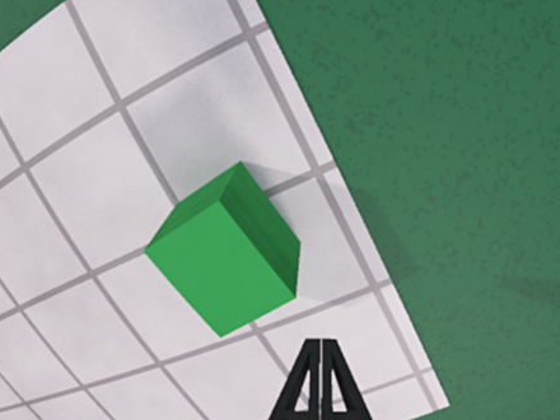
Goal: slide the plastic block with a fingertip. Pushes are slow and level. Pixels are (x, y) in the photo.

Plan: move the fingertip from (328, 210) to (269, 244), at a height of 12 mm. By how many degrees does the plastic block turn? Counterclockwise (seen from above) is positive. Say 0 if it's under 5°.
-26

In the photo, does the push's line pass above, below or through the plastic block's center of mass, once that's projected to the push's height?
Below it

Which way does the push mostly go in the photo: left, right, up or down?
left
